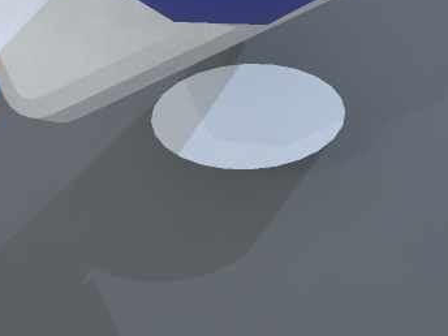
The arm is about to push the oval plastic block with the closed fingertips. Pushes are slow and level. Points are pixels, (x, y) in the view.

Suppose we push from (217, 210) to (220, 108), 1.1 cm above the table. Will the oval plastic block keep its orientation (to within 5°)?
No
